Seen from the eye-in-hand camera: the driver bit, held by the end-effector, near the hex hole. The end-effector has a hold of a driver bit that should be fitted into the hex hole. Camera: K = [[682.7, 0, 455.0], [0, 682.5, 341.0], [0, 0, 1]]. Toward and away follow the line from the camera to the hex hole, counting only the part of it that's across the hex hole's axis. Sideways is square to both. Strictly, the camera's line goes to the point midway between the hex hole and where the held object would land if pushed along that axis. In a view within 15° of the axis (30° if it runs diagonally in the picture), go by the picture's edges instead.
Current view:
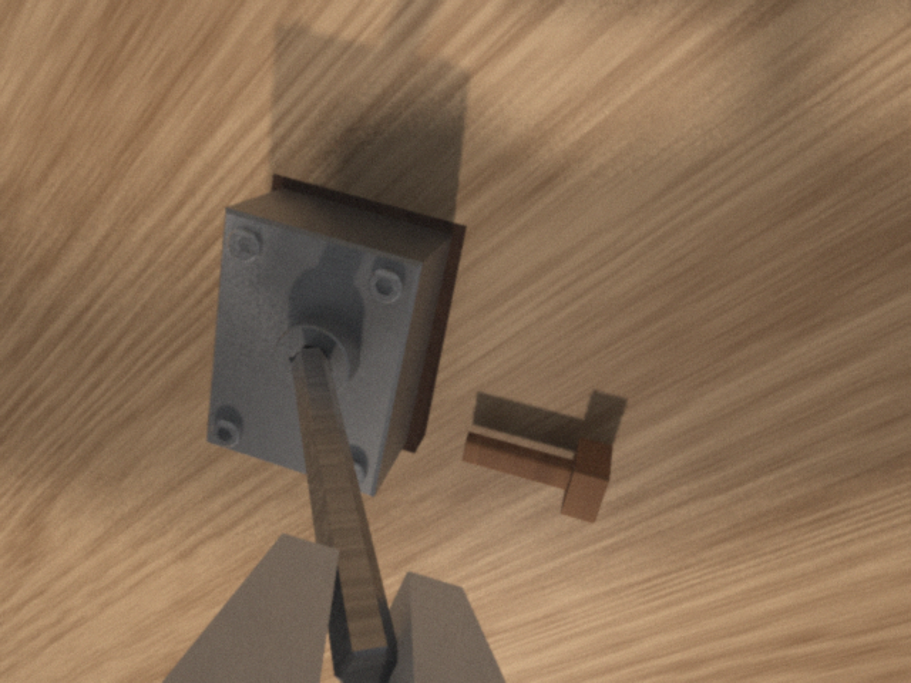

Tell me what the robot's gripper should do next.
Swing the driver bit's tail end 23.1° up in the image and 17.5° away from the camera, pivoting on its leading end. Twist it 7.2° clockwise, as seen from its tail end. Shift the driver bit 0.1 cm away from the camera. Then guide it straight in.
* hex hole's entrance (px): [310, 363]
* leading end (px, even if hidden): [310, 361]
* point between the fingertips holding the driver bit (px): [360, 588]
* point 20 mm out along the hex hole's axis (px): [259, 411]
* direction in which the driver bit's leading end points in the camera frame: [-0.27, -0.43, 0.86]
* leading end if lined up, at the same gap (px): [307, 366]
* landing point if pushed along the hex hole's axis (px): [313, 358]
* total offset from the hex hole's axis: 0.1 cm
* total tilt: 28.7°
